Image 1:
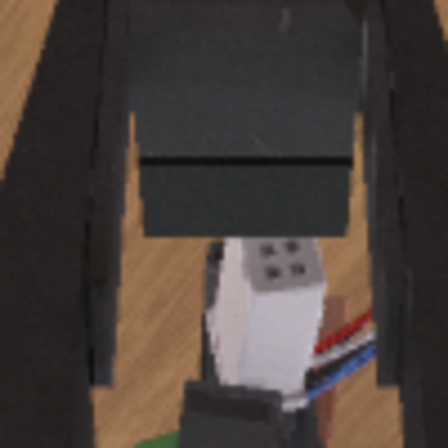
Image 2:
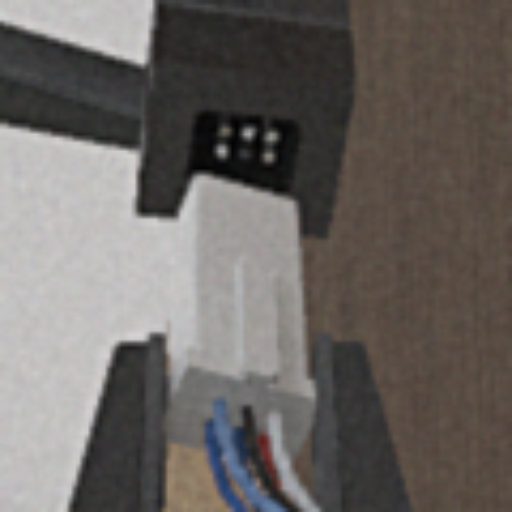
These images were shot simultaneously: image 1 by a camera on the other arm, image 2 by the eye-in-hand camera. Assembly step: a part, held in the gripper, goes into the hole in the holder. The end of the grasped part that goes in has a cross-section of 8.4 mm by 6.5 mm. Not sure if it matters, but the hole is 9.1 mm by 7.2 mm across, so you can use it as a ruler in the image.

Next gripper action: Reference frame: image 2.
Tilt the part's rear end 4° towards the camera, pivoting on its leading end. Twist it 12° counterclockwise, as seen from its rear end. Shift the part 0.8 mm right and 2.9 mm away from the camera. Then guide it straight in.
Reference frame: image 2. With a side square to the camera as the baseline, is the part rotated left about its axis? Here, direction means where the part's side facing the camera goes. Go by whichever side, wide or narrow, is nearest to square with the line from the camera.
No
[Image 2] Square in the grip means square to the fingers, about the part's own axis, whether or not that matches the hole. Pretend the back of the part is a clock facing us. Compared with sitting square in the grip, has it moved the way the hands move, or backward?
It has moved the way the hands move, 20°.
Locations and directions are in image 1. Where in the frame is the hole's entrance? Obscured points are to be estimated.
(245, 135)
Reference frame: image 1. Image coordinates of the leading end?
(278, 245)
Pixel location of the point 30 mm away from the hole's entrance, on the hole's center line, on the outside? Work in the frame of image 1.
(245, 308)
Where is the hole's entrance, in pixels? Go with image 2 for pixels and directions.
(243, 152)
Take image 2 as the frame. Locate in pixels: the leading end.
(234, 218)
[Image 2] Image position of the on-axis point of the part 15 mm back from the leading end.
(236, 337)
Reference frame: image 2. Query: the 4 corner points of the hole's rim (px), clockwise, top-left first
(195, 107), (303, 121), (290, 195), (184, 182)
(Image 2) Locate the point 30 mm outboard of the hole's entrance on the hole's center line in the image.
(244, 351)
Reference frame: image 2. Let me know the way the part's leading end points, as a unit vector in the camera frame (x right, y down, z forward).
[-0.03, -0.63, 0.78]
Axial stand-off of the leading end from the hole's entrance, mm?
15.8 mm
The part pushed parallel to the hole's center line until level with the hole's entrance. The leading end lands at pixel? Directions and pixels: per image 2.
(234, 122)
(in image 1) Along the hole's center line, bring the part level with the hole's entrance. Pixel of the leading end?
(281, 149)
